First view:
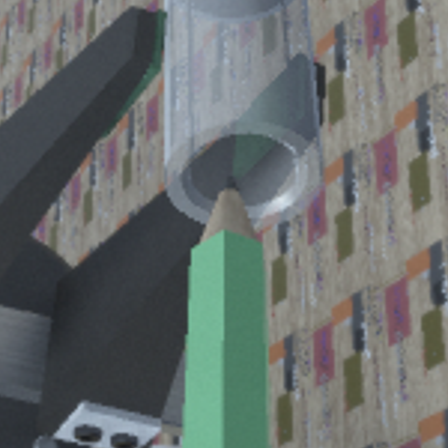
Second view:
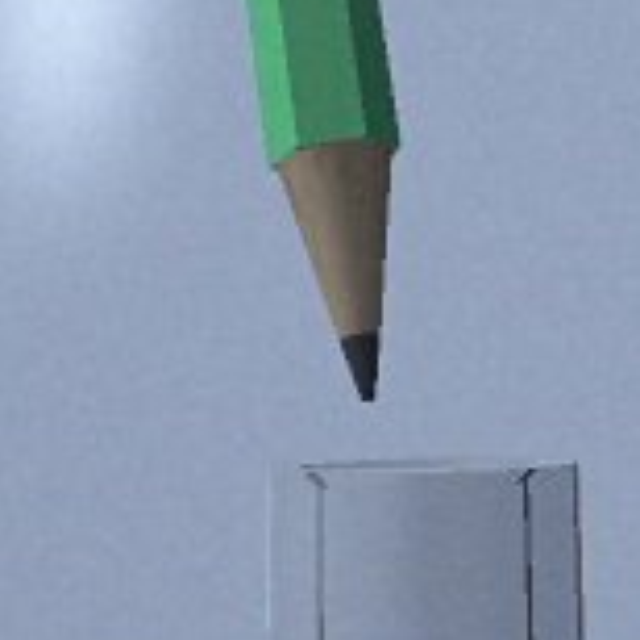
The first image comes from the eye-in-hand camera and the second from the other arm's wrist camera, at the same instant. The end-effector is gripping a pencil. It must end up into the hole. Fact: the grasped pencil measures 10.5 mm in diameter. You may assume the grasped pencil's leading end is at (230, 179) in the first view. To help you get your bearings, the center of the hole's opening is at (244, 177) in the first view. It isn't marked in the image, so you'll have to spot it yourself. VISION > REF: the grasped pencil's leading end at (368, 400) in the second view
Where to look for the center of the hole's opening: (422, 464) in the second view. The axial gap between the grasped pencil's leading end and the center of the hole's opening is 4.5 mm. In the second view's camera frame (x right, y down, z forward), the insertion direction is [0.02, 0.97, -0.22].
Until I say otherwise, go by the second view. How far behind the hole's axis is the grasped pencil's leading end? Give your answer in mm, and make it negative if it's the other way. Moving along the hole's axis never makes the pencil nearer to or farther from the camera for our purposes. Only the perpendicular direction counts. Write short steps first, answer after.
The second view: leading end at (368, 400), hole at (422, 464)
The first view: leading end at (230, 179), hole at (244, 177)
Let g be the gap along the axis, d the offset away from the second view's camera, and s the offset to the right in the second view
s ≈ -3.9 mm
In the second view it looks 4.6 mm out along the axis: 1.0 g + 0.05 d = 4.6
In the first view it looks 0.1 mm out along the axis: 0.74 g - 0.6 d + 0.29 s = 0.1
Solving: g = 4.4 mm, d = 3.4 mm
=> 3.4
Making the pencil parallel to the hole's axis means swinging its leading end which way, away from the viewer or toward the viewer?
away
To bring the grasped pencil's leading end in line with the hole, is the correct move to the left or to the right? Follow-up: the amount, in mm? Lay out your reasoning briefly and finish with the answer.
Leading end at (368, 400), hole at (422, 464)
Gap along the axis ≈ 4.5 mm
Pushed straight in, it lands at (369, 463)
Its miss has a component of 52.7 px to the left
Scale that way ≈ 13.64 px/mm
Offset = 52.7 / 13.64 = 3.9 mm
=> right, 3.9 mm
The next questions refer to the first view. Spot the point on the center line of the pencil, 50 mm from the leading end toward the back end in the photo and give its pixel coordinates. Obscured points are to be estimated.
(227, 437)
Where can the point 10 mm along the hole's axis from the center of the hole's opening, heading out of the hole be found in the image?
(247, 232)
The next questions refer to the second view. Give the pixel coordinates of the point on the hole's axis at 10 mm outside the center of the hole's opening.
(419, 322)
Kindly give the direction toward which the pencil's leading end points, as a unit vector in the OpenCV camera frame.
[0.15, 0.90, -0.41]
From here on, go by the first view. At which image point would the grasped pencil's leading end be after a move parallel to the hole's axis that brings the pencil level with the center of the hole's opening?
(229, 154)
